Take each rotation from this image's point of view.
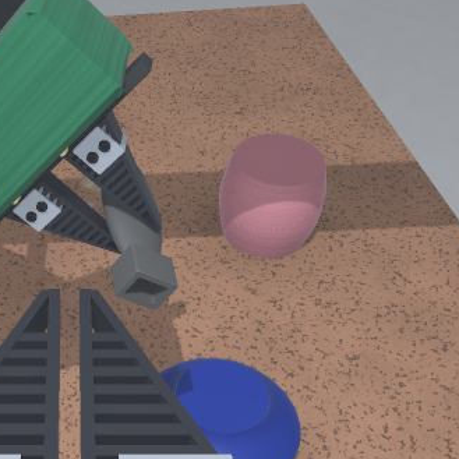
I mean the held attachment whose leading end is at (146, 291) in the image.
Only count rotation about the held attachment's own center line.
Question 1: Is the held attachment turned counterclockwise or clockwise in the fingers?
counterclockwise
